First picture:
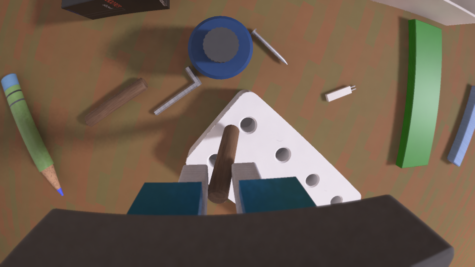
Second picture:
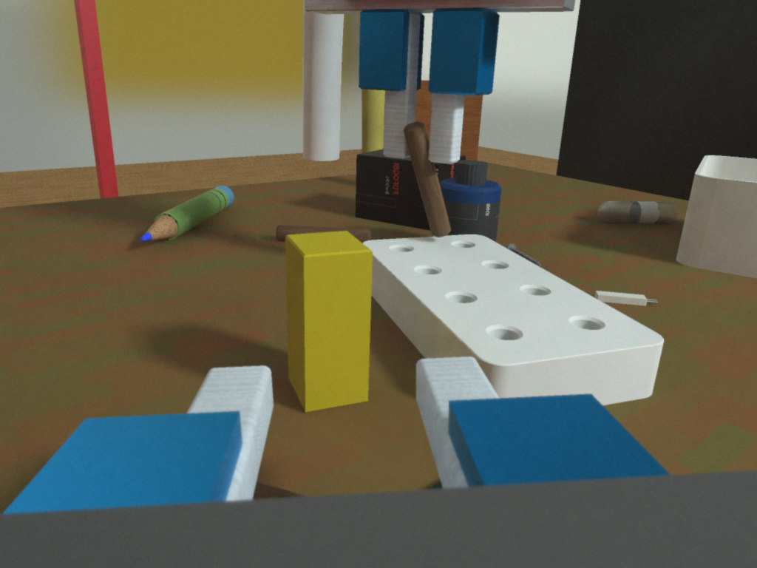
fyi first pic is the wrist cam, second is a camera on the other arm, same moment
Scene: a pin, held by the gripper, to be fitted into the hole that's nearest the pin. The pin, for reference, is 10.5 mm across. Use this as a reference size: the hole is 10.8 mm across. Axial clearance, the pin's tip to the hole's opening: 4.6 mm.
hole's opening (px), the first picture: [248, 125]
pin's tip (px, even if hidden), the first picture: [231, 130]
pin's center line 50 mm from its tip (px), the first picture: [220, 183]
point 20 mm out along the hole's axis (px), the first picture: [252, 132]
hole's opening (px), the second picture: [462, 244]
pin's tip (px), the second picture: [441, 233]
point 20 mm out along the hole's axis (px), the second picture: [466, 207]
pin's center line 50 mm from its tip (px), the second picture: [418, 145]
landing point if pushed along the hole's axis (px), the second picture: [441, 241]
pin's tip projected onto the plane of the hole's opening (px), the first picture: [231, 128]
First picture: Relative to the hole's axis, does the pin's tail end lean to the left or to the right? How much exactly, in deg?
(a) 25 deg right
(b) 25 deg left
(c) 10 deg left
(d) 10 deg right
c
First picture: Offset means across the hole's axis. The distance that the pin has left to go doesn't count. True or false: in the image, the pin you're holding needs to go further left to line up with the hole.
False
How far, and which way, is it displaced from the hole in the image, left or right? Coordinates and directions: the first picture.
11.6 mm left
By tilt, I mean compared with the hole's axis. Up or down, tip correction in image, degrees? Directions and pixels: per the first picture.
Down 18°
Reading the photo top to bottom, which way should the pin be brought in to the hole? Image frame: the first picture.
Toward the top
